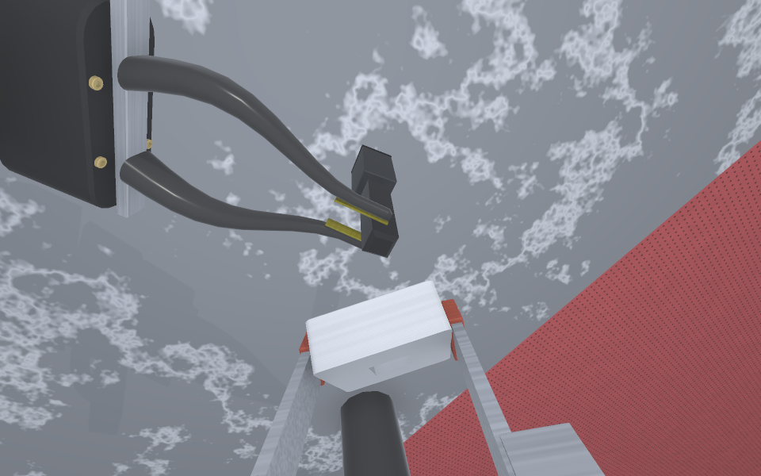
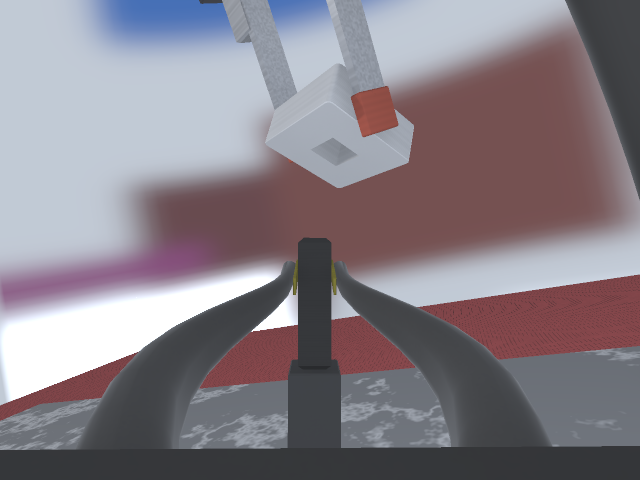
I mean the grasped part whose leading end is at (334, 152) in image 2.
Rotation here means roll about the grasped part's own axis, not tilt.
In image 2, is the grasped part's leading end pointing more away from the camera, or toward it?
toward
